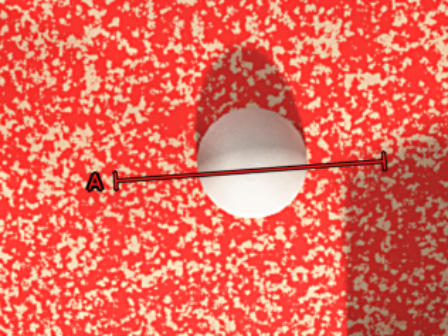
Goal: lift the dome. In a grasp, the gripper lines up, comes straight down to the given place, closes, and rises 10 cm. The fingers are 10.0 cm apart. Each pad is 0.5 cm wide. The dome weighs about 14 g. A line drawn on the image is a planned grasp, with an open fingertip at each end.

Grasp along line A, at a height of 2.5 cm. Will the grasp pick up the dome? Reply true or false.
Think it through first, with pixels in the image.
Open fingertips: (115, 180) and (384, 161)
Way in: clear.
Between the pads: nothing. They close 0.2 cm short of it.
Answer: false
